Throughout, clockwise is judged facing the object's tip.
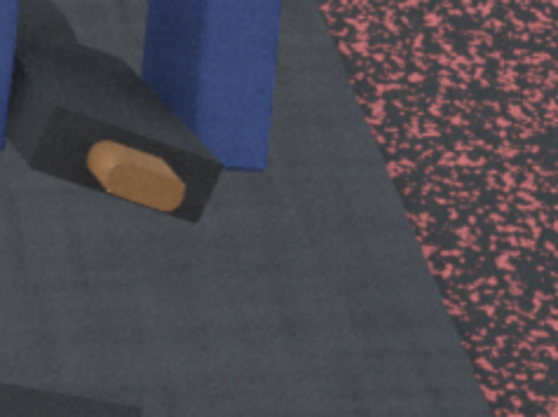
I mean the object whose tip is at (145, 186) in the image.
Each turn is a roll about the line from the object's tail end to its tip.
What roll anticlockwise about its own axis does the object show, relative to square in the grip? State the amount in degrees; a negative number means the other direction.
-14
